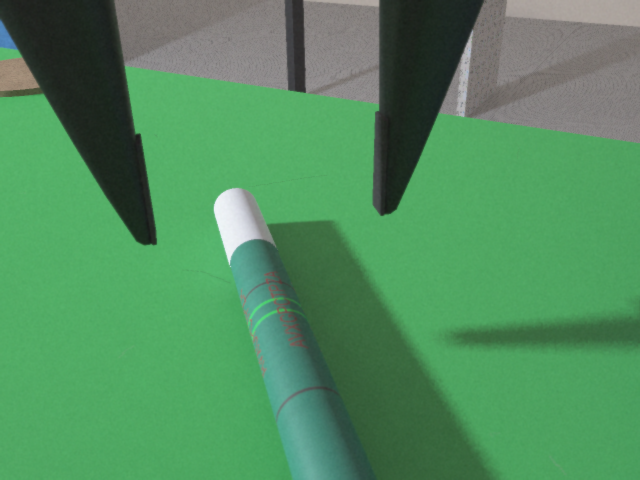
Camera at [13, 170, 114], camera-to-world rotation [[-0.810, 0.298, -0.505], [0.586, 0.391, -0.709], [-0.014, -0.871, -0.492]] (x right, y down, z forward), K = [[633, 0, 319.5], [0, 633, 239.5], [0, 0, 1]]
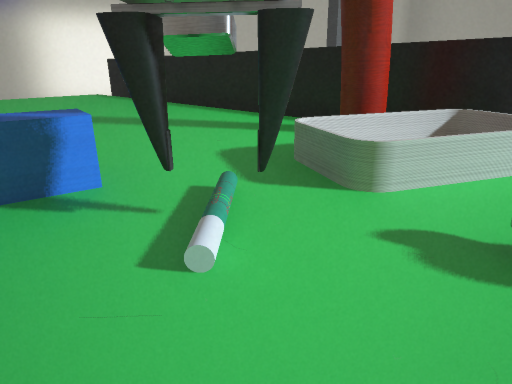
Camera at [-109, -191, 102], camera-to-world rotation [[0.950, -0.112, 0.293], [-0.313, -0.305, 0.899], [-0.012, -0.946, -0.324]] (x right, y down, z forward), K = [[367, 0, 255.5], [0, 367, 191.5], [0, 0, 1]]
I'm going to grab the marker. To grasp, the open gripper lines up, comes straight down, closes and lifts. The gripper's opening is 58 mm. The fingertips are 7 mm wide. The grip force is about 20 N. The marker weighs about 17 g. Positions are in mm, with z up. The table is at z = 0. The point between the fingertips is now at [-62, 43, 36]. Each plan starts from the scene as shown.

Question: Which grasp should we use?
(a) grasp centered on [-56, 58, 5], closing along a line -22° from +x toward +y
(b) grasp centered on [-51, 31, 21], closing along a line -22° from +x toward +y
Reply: (a)

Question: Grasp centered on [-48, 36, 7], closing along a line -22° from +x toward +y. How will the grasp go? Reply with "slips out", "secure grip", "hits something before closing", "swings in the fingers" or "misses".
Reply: secure grip

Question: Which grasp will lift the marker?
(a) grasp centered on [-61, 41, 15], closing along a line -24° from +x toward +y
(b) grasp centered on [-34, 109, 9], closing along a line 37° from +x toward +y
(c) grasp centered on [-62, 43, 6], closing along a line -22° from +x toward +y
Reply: (c)

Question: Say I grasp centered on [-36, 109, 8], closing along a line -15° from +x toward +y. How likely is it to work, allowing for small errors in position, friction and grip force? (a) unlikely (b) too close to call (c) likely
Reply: c
